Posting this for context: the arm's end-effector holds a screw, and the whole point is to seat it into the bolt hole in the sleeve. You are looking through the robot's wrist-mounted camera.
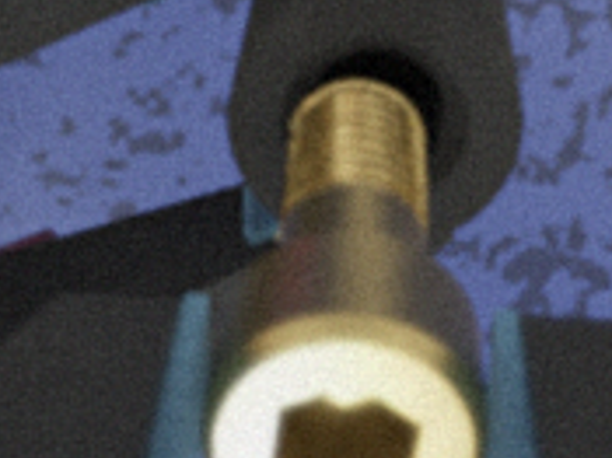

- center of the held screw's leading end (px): (357, 136)
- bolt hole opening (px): (374, 124)
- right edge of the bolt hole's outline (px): (446, 127)
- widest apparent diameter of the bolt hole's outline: 144 px
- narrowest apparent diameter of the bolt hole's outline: 127 px
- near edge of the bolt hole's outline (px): (377, 59)
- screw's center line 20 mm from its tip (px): (350, 305)
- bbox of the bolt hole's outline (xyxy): [302, 59, 447, 187]
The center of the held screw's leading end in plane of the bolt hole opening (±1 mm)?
yes
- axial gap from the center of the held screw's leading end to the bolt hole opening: 0.2 mm
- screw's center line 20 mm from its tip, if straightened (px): (348, 303)
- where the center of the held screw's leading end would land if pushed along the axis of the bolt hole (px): (357, 135)
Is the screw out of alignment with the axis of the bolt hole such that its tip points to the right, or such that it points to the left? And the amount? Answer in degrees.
0°
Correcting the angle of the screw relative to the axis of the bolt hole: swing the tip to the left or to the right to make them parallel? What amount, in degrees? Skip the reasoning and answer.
0°
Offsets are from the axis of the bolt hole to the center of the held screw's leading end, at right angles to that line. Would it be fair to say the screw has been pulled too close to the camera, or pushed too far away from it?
pushed
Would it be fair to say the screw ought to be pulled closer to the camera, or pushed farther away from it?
pulled
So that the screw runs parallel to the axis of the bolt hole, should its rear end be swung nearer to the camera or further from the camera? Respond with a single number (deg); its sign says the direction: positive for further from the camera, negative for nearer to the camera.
0
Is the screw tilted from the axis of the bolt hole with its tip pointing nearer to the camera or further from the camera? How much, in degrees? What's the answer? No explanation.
0°
